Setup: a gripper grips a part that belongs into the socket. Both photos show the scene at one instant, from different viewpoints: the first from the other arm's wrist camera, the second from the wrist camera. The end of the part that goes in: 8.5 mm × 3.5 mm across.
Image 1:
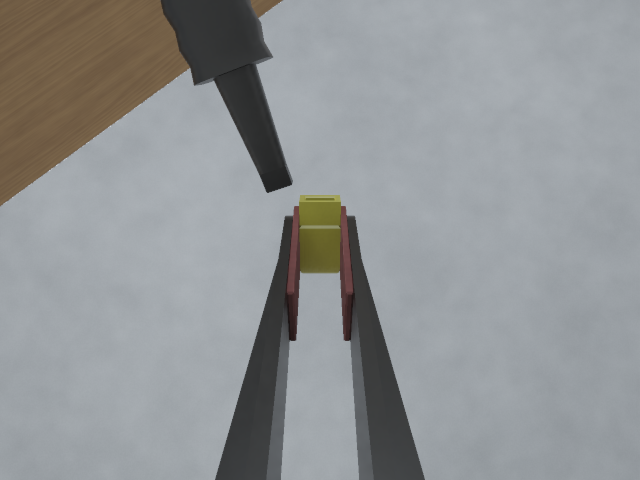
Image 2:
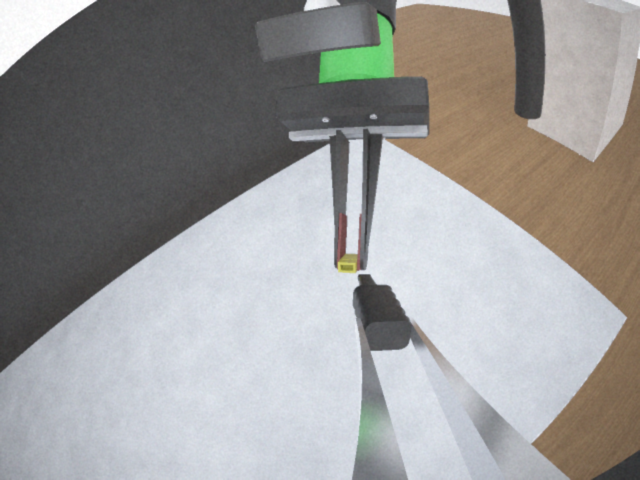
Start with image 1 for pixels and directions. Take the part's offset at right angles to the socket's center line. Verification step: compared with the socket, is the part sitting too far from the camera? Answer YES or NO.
YES
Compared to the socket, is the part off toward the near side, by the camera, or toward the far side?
Toward the far side, 5.2 mm.
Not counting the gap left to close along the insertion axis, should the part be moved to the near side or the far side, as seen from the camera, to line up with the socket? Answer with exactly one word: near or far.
near
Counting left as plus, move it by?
-12.2 mm
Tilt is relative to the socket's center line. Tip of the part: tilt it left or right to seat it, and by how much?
Left by 19°
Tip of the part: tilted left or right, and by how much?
Right by 19°
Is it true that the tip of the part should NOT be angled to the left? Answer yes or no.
no
